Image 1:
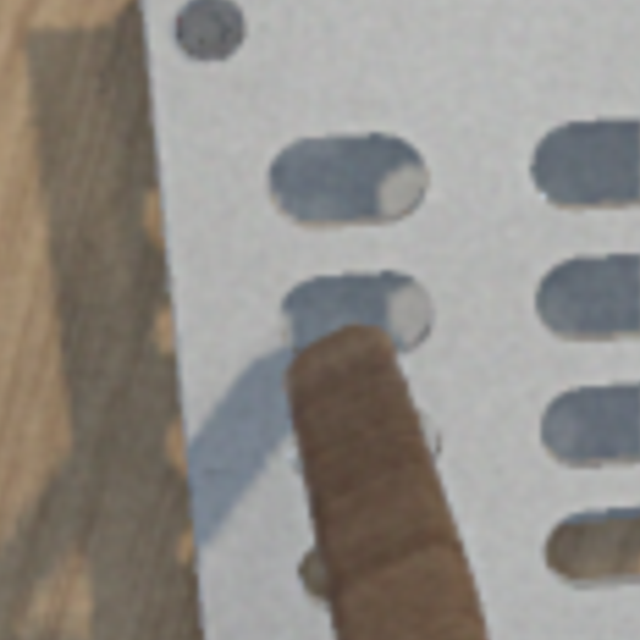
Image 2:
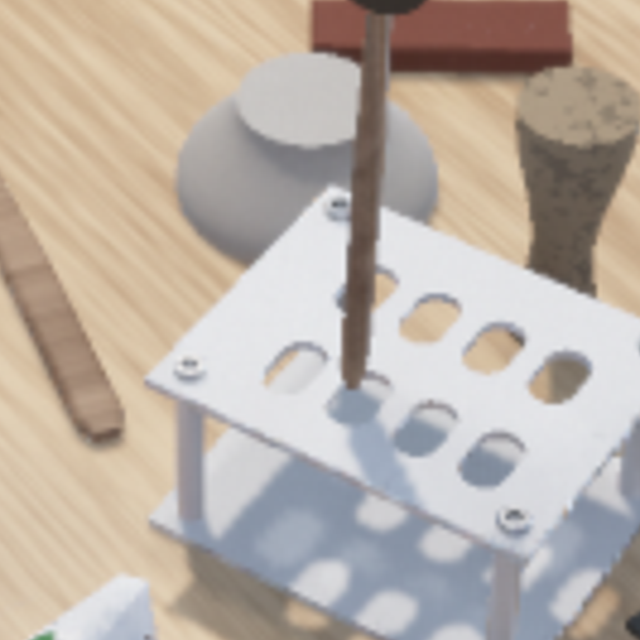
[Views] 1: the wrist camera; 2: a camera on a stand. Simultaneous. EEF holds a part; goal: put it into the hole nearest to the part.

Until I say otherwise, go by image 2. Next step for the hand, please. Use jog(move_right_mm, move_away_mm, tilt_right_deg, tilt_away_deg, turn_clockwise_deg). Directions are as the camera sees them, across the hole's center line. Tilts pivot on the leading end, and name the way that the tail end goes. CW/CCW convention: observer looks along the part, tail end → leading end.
jog(1.1, 1.8, -1, -4, 23)
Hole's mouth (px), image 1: (356, 317)
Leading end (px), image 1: (334, 346)
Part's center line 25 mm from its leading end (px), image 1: (366, 465)
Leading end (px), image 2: (353, 378)
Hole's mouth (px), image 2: (359, 398)
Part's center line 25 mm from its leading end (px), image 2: (362, 259)
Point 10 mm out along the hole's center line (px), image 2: (361, 355)
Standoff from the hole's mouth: 6.4 mm
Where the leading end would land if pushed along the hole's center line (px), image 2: (352, 405)
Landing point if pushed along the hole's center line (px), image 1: (332, 319)
